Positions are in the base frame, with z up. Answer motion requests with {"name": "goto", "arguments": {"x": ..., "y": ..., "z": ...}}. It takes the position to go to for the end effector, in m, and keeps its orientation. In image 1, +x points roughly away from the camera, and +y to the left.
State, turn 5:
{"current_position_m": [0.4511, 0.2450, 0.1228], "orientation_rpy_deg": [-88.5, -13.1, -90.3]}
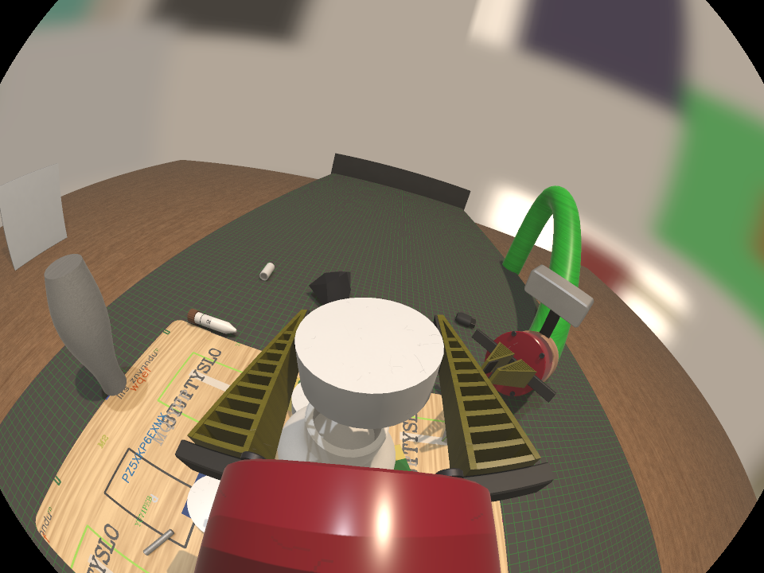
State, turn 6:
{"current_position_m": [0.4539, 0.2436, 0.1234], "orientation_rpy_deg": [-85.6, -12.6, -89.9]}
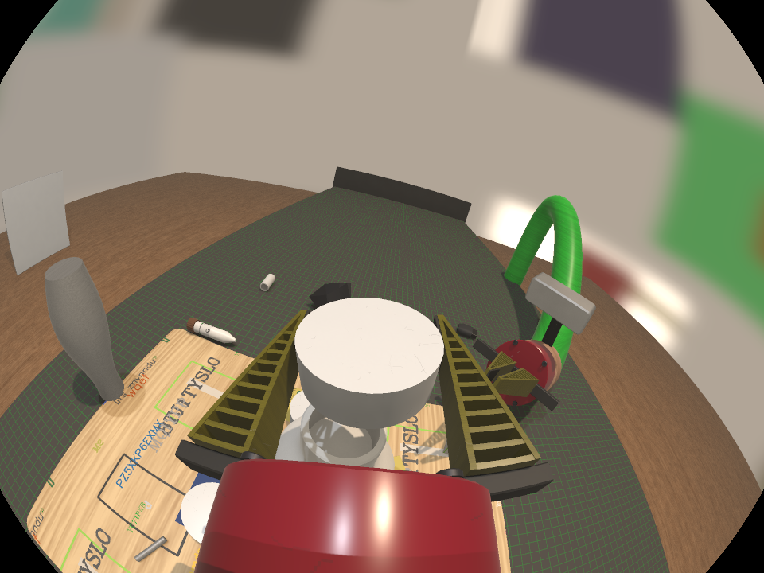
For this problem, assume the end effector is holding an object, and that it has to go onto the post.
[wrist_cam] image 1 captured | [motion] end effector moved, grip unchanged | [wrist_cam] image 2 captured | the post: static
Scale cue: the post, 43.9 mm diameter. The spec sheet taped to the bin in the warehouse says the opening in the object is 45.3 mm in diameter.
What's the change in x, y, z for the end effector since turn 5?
[0.0028, -0.0014, 0.0006]

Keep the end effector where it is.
{"name": "goto", "arguments": {"x": 0.4539, "y": 0.2436, "z": 0.1234}}
